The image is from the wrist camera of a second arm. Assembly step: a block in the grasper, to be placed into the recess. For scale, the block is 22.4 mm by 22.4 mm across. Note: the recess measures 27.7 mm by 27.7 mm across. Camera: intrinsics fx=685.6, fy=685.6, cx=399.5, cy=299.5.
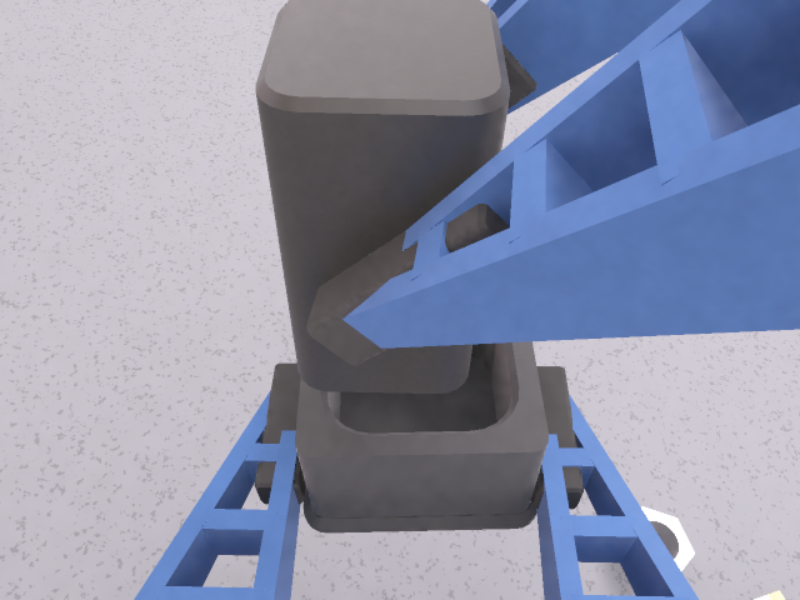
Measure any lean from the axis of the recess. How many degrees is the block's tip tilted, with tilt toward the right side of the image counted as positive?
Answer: -2°

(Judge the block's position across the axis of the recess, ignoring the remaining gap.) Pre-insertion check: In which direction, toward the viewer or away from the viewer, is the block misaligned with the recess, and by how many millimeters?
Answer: Toward the viewer, 4.6 mm

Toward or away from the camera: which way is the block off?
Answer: Toward the camera

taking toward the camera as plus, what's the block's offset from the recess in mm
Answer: +4.6 mm

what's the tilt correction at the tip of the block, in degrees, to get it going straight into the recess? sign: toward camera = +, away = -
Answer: -2°

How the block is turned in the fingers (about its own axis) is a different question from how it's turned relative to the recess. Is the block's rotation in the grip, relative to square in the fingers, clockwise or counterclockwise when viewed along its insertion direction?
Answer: Counterclockwise

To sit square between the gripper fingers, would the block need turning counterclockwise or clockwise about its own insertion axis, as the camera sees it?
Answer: Clockwise

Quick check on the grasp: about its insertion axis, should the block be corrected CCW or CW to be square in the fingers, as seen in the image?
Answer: CW

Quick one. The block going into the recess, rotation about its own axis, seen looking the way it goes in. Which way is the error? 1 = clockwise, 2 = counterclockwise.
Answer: 1

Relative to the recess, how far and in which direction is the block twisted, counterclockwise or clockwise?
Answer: It's twisted 2° clockwise.

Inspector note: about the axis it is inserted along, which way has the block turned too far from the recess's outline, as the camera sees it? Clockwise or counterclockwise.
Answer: clockwise

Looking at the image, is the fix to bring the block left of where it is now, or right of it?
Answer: The fix is to bring it right.

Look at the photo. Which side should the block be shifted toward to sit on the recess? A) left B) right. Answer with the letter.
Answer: B

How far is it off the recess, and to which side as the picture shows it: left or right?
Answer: 4.8 mm to the left
